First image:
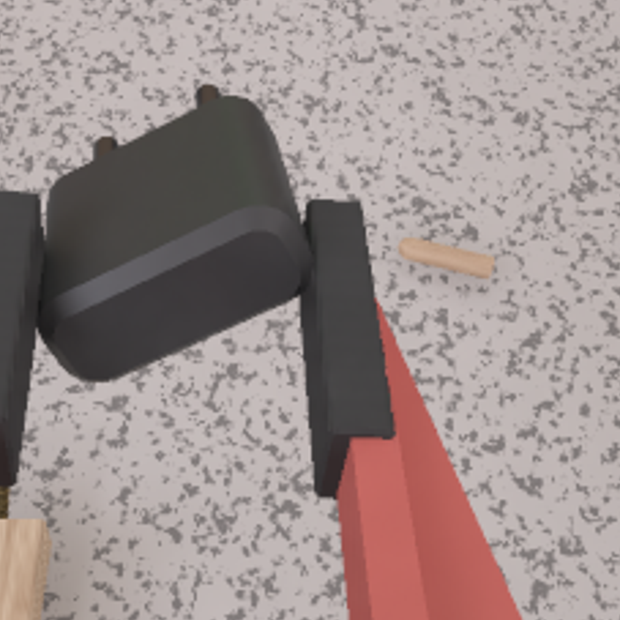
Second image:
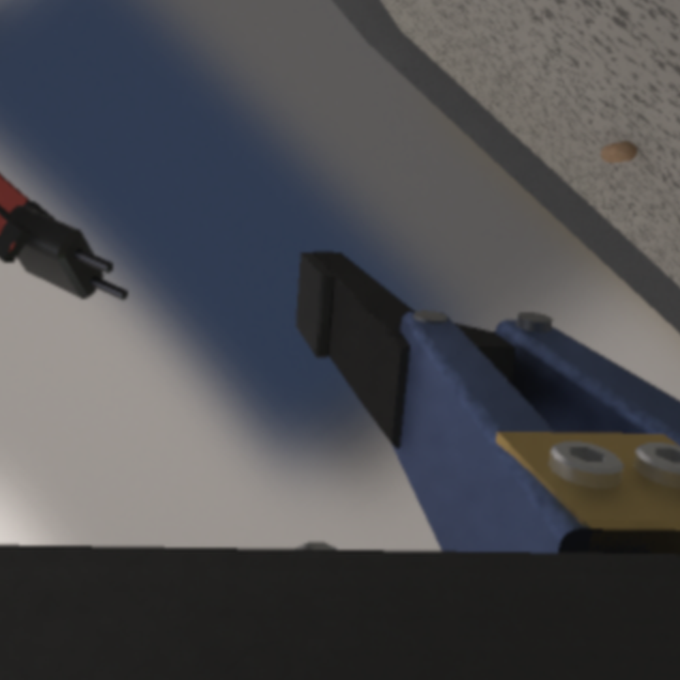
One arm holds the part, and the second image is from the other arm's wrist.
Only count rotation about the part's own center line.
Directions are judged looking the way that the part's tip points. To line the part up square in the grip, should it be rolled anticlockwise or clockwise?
Clockwise
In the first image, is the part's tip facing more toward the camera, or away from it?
Away
